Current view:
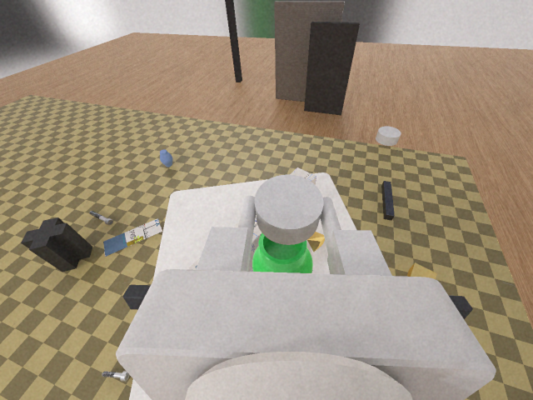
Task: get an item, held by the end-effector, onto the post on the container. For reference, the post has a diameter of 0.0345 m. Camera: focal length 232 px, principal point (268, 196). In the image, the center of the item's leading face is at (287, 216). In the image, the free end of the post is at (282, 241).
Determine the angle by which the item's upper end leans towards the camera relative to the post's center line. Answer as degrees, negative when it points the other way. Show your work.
If it were straight, the item would be seen about 39° from end-on
It's seen about 34° from end-on
Its upper end leans 39 - 34 = 5° towards the camera, so its lower end points away from the camera
So: 5

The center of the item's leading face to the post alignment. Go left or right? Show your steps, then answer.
Lower end at (287, 216), post at (282, 241)
Gap along the axis ≈ 26.8 mm
Pushed straight on, it lands at (286, 240)
Its miss has a component of 3.8 px right
Scale that way ≈ 1.4 px/mm
Offset = 3.8 / 1.4 = 2.7 mm
So: Left

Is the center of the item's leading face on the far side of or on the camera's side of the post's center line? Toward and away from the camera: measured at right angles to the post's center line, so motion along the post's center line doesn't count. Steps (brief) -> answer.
Lower end at (287, 216), post at (282, 241)
Gap along the axis ≈ 26.8 mm
Pushed straight on, it lands at (286, 240)
Its miss has a component of 1.6 px away from the camera
Scale that way ≈ 1.2 px/mm
Offset = 1.6 / 1.2 = 1.3 mm
So: Far side
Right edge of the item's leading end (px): (318, 218)
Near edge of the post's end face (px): (282, 262)
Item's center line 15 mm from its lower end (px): (288, 202)
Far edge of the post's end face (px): (283, 223)
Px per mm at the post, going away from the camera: 1.2
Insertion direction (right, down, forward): [0.04, 0.69, 0.72]
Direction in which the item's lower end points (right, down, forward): [0.02, 0.62, 0.78]
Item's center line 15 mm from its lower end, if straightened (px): (287, 200)
